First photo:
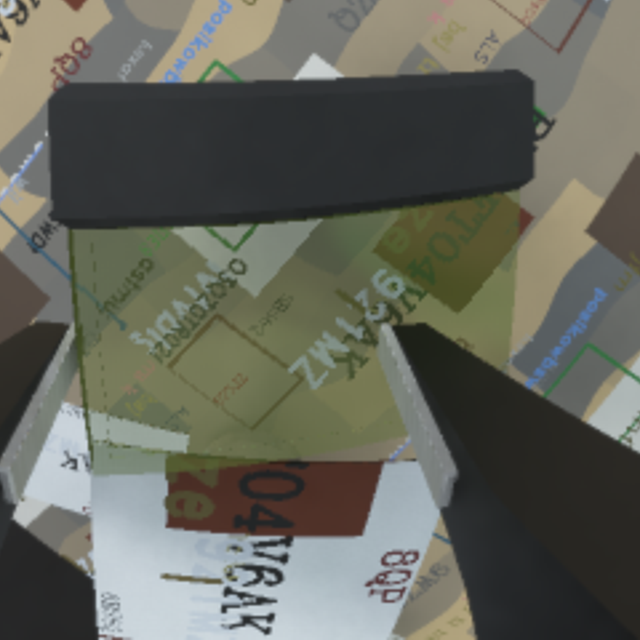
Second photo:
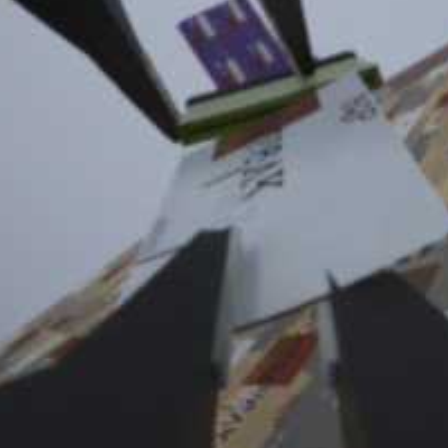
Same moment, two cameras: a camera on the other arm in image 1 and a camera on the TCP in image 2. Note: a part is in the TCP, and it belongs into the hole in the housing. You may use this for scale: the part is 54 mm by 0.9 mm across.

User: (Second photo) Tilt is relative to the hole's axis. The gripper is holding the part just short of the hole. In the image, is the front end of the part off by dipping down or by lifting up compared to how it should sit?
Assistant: up

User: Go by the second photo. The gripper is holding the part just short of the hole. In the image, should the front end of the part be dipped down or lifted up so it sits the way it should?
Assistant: down

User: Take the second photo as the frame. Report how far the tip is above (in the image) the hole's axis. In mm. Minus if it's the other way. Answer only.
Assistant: -1.9

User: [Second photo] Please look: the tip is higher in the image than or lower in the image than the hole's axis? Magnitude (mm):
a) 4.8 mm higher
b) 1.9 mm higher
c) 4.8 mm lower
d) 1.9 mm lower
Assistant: d

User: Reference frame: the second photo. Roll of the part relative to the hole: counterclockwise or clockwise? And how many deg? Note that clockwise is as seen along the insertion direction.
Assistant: counterclockwise, 12°

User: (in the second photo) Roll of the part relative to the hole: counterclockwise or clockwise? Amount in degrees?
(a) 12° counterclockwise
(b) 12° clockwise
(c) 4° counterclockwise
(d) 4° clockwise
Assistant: a

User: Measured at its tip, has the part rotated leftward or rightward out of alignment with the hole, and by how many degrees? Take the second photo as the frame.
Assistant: Rightward, 3°

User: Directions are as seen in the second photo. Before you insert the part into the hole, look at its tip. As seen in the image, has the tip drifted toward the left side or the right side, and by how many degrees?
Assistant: The right side, 3 degrees

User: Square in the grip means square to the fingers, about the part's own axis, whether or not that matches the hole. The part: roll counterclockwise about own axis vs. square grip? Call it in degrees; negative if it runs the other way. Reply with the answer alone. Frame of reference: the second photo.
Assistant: 27

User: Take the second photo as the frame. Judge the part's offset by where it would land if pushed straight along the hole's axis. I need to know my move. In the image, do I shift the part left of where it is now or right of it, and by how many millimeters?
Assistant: Right of it, 3.8 mm
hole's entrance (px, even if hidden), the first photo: [308, 442]
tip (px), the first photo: [278, 460]
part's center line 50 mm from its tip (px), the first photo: [245, 634]
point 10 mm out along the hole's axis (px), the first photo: [307, 493]
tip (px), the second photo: [267, 116]
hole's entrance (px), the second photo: [280, 108]
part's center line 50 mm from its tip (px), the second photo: [263, 198]
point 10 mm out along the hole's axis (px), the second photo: [283, 113]
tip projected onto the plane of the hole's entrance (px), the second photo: [267, 114]
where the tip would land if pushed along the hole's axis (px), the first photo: [278, 444]
